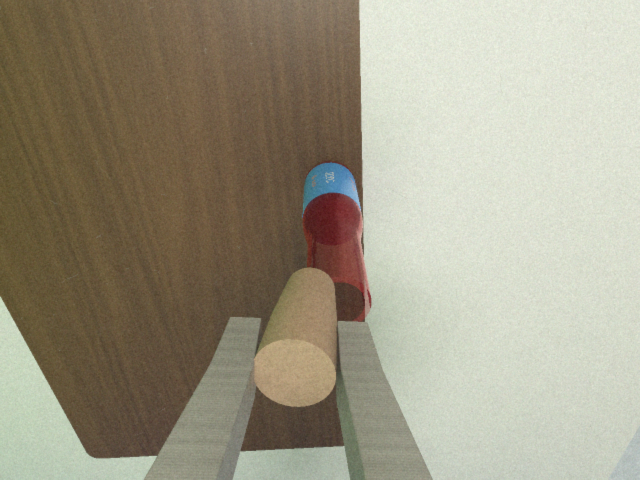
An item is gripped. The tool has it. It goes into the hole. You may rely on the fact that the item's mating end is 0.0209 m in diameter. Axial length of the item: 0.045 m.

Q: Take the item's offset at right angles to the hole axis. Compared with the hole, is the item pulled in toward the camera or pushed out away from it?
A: Pulled in
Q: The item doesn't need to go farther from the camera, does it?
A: Yes, it does.
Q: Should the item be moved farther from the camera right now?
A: Yes
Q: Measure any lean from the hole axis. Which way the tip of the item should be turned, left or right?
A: It should be turned to the left.
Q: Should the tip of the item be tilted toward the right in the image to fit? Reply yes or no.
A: no
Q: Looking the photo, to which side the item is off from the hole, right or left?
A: Left
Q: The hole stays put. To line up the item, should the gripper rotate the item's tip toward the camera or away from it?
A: Rotate the tip 7° toward the camera.
